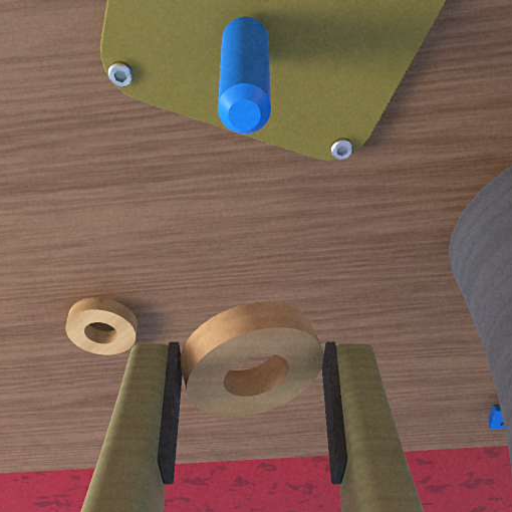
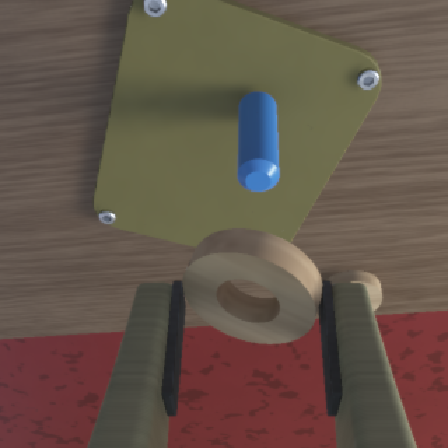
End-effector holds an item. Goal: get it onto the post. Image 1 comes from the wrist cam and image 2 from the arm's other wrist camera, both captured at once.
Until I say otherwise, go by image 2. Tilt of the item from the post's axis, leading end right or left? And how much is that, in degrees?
right, 16 deg

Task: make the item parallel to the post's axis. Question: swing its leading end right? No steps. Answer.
no

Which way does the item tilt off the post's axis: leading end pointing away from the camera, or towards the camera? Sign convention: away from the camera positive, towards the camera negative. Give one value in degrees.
1

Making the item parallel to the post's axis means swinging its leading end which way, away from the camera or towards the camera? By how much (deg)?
towards, 1 deg

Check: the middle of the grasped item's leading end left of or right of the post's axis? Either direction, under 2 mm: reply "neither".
neither

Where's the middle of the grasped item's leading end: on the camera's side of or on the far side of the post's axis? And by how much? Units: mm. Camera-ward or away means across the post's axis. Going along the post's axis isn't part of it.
camera's side, 17 mm
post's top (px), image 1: (244, 115)
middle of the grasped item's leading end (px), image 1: (247, 349)
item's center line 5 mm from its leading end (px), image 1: (255, 372)
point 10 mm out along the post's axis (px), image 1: (243, 145)
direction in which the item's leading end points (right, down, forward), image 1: [-0.27, -0.79, 0.55]
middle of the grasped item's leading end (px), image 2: (256, 277)
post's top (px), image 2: (258, 181)
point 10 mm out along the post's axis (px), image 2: (258, 210)
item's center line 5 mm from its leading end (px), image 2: (249, 298)
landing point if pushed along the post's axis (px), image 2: (255, 122)
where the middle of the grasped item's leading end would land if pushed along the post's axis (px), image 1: (248, 189)
